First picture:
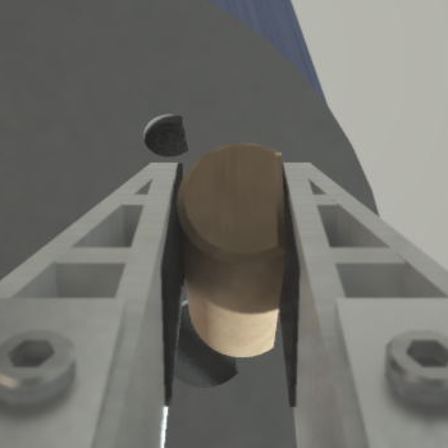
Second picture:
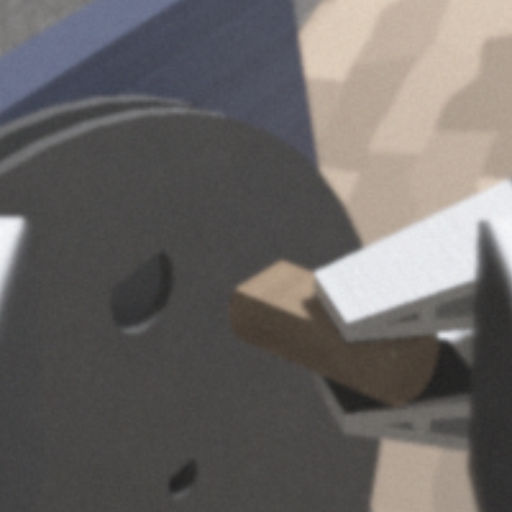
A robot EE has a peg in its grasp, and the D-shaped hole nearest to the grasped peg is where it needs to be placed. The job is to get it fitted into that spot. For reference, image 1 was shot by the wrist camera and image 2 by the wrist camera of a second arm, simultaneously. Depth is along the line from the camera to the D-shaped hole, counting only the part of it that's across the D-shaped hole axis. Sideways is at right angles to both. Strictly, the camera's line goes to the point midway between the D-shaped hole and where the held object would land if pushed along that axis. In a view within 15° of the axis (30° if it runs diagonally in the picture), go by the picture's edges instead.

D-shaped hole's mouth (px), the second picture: (142, 290)
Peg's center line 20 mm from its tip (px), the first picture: (243, 243)
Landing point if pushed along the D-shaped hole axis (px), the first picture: (234, 362)
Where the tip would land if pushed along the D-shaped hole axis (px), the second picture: (156, 256)
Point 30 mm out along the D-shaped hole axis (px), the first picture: (207, 256)
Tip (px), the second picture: (254, 295)
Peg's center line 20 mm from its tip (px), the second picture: (353, 336)
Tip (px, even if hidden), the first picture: (241, 305)
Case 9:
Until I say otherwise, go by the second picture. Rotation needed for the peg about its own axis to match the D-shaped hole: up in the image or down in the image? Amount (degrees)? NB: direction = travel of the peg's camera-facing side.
11 deg down
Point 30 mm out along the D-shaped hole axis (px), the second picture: (274, 346)
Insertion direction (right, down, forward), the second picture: [-0.75, -0.19, 0.63]
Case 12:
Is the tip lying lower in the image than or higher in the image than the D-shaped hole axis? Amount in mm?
6 mm higher
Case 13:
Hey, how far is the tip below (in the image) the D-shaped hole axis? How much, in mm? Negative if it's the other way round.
-6
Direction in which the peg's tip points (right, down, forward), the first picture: [0.00, 0.62, 0.78]
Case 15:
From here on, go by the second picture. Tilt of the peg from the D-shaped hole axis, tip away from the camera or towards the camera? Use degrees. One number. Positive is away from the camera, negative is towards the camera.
-3
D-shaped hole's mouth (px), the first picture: (204, 340)
